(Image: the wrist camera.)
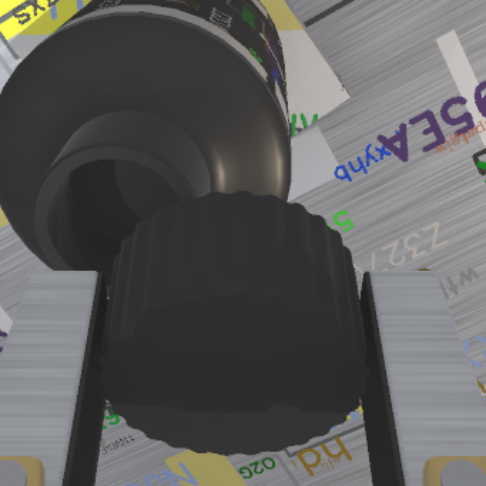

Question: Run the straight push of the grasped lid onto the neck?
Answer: No. Tilt the grasped lid's back end 6.4° to the left and 16.9° toward the viewer, pivoting on its leading end. Shift the grasped lid 19 mm to the left and 7 mm away from the viewer. Then slide it straight on.

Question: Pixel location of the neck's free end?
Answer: (117, 225)

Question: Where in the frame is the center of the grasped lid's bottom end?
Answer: (233, 282)

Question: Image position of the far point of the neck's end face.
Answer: (102, 294)

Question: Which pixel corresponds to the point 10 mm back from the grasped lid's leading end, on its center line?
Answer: (233, 337)

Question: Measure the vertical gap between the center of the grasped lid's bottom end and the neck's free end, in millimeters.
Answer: 22

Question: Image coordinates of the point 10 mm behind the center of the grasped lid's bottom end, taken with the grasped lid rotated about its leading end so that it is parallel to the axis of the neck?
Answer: (230, 319)

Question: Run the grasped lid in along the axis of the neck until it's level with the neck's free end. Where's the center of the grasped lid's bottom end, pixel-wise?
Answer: (239, 218)
